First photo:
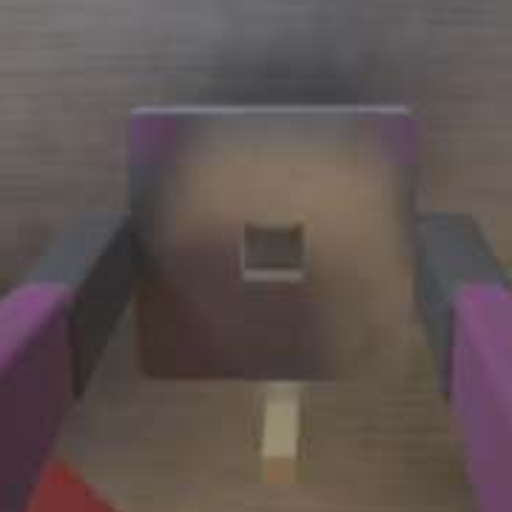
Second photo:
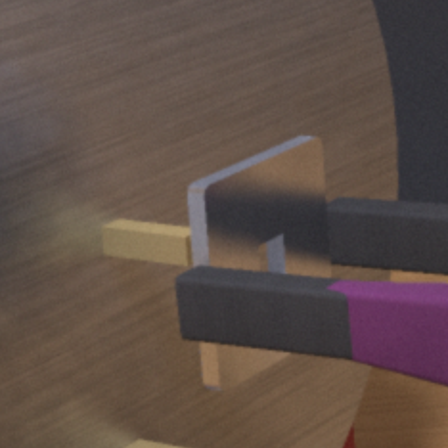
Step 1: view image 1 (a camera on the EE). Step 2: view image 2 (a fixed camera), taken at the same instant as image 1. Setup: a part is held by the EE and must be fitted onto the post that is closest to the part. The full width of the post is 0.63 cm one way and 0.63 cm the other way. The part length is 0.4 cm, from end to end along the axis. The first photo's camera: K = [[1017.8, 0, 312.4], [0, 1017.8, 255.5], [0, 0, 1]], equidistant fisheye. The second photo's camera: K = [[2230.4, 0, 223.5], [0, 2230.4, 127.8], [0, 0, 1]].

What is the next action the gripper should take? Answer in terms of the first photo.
It's lined up and straight, so push it straight on.
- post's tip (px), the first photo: [276, 210]
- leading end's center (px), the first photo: [273, 243]
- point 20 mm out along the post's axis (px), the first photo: [271, 248]
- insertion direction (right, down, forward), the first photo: [0.00, -0.32, 0.95]
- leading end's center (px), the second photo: [254, 259]
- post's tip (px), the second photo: [195, 247]
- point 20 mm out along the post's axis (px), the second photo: [275, 257]
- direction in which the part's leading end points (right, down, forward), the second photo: [-0.82, -0.07, 0.57]
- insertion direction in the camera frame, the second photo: [-0.82, -0.07, 0.57]
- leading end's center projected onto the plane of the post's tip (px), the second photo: [195, 251]
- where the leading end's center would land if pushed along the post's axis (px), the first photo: [276, 215]
